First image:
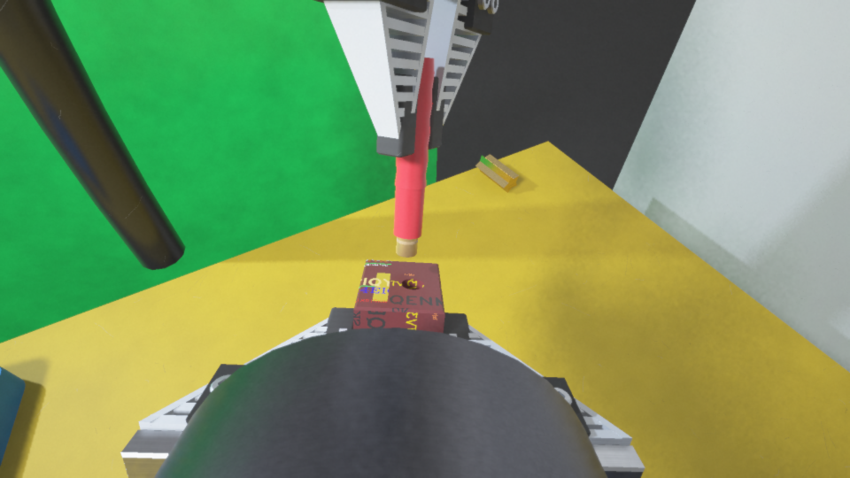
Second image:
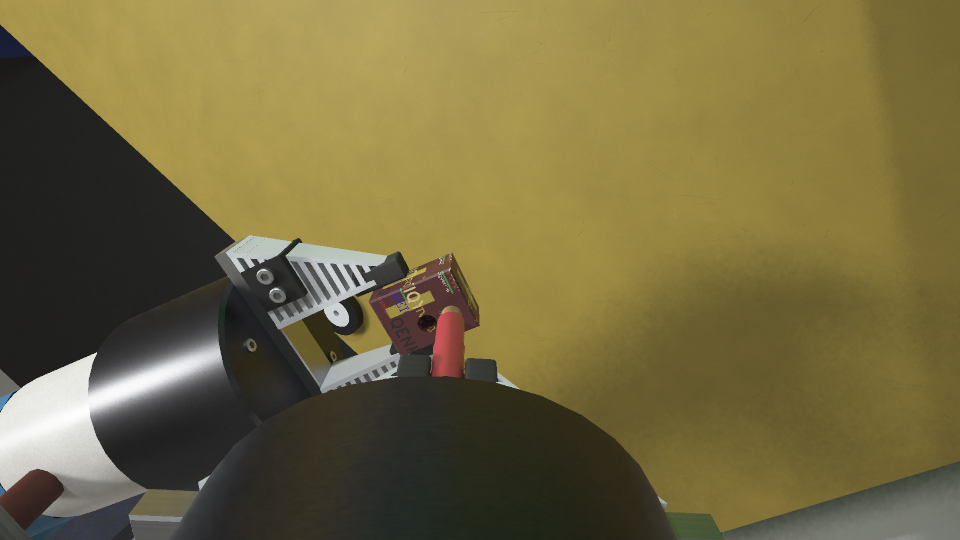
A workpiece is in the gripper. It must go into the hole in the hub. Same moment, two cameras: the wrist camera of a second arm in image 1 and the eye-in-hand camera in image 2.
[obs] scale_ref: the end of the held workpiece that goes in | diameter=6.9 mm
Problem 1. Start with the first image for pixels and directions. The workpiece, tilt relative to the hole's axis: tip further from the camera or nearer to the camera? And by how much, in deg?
0.0°
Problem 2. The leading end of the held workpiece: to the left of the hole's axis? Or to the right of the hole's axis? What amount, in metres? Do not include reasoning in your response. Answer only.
left, 0.0026 m
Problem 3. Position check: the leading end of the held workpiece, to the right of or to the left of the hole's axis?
left
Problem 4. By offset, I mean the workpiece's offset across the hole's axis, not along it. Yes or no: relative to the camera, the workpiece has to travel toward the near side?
Yes
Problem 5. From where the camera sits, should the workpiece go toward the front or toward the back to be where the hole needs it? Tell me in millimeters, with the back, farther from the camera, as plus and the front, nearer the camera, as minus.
-11.0 mm
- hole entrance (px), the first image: (412, 284)
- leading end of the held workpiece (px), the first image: (406, 253)
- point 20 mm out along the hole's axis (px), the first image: (416, 223)
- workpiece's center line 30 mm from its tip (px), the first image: (411, 162)
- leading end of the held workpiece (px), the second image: (451, 314)
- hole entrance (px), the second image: (427, 323)
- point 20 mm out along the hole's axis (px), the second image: (422, 353)
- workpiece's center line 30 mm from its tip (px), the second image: (448, 362)
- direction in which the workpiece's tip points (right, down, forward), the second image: [-0.02, -0.38, 0.93]
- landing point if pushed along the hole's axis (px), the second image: (452, 307)
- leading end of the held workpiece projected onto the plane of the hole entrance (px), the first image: (405, 268)
